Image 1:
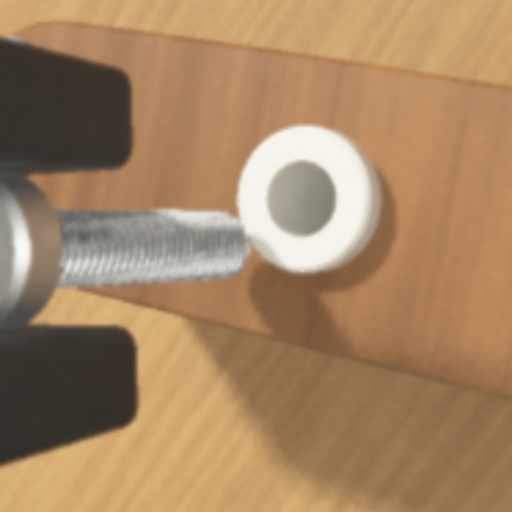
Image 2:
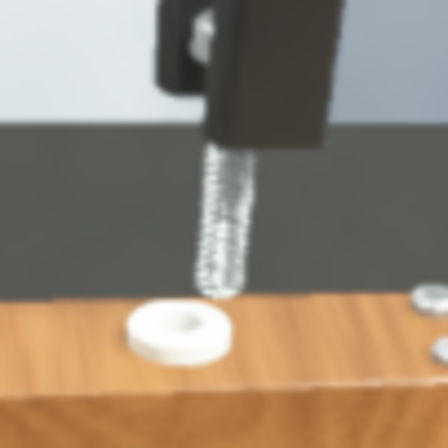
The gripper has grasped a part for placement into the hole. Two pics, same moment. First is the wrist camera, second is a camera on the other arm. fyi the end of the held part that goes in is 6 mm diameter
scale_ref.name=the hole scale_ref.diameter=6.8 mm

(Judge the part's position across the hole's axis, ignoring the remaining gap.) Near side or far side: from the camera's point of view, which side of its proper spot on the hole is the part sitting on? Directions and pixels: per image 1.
Far side
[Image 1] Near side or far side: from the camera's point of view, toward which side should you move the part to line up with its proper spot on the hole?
Near side
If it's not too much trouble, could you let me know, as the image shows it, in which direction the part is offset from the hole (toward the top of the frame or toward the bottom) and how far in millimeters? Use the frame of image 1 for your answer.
Toward the bottom of the frame, 5 mm
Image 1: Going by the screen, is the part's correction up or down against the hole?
The correction is up on the screen.
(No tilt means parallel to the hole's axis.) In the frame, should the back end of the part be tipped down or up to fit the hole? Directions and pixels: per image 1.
up
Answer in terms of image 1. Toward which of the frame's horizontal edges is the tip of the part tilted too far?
Toward the top edge
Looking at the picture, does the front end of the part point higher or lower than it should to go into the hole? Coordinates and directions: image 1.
higher
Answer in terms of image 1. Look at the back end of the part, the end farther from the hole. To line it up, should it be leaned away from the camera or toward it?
Toward it
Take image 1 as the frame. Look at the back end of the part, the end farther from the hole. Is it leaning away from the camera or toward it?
Away
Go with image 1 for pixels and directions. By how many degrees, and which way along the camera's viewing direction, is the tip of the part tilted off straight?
4.2° toward the camera
